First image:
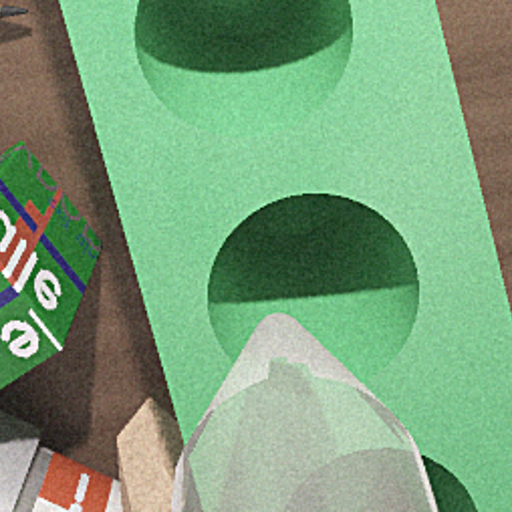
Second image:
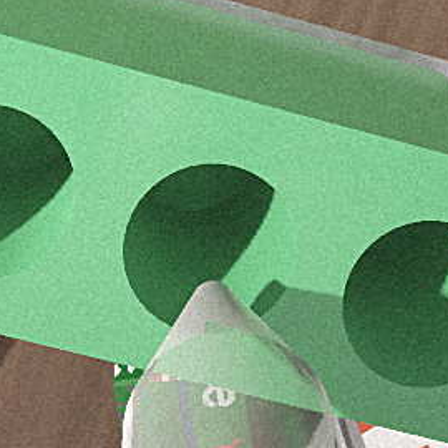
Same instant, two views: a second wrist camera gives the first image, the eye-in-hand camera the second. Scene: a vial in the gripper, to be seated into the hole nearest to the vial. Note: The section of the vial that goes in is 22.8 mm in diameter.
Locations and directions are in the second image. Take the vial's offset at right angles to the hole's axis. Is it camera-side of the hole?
No.
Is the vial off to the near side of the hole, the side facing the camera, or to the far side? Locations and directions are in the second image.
far
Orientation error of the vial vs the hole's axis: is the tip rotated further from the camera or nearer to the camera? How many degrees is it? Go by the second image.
further, 1°
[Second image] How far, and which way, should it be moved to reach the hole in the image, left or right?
1.0 mm right
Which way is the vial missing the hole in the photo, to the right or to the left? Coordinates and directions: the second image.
It's missing it to the left.
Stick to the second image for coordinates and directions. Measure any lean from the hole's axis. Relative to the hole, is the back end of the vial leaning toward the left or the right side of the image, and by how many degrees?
Toward the left side, 2 degrees
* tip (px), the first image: [278, 337]
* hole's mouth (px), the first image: [313, 295]
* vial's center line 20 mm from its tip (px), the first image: [299, 495]
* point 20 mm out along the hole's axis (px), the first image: [346, 442]
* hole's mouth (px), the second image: [210, 249]
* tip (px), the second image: [212, 300]
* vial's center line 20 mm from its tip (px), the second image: [228, 429]
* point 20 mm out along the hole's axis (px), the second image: [231, 360]
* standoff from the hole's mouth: 3.4 mm
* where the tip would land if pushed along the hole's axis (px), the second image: [210, 284]
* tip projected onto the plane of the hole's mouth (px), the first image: [275, 316]
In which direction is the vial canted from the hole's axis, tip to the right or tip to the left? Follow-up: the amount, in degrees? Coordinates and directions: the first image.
right, 1°
